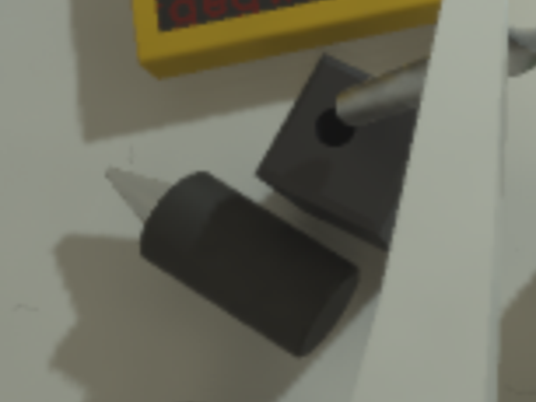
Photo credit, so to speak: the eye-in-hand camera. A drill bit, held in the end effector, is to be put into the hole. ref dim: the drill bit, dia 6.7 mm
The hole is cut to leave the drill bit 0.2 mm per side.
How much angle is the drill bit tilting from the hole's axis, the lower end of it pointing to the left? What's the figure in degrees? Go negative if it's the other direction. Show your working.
Lower end at (353, 107)
50 mm back along its center line: (493, 56)
If it were straight, that would be at (280, 2)
The difference has a component of 205.7 px to the right
At about 7.93 px/mm, that's 205.7 / 7.93 = 25.9 mm
Its tail end leans asin(25.9 / 50) = 31° that way, so its lower end points to the left
So: 31
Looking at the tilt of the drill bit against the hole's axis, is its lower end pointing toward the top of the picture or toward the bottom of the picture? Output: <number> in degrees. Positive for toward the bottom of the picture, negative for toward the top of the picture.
-5
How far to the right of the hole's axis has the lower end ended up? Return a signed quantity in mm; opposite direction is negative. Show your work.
Lower end at (353, 107), hole at (335, 127)
Gap along the axis ≈ 7.7 mm
Pushed straight in, it lands at (361, 118)
Its miss has a component of 25.4 px to the right
Scale that way ≈ 5.75 px/mm
Offset = 25.4 / 5.75 = 4.4 mm
So: 4.4
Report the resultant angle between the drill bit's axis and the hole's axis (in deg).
32°
